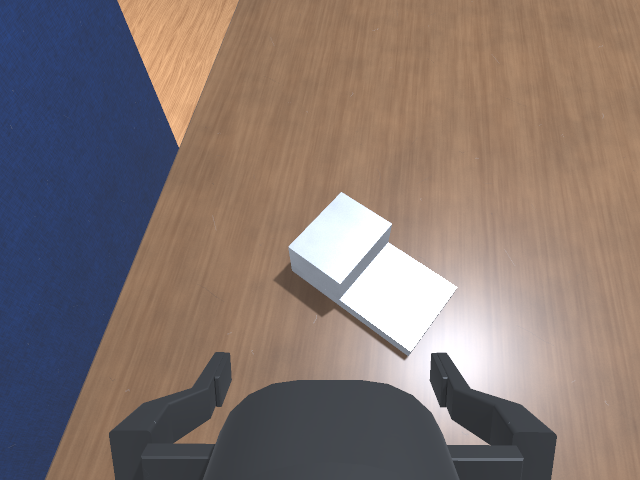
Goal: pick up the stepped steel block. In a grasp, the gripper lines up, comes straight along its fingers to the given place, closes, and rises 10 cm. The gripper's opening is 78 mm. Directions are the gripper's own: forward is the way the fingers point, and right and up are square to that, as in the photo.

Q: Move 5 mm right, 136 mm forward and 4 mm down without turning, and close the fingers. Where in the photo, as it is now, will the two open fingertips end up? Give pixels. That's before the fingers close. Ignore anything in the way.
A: (280, 269) and (394, 269)

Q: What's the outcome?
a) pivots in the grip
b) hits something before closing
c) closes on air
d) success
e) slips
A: e
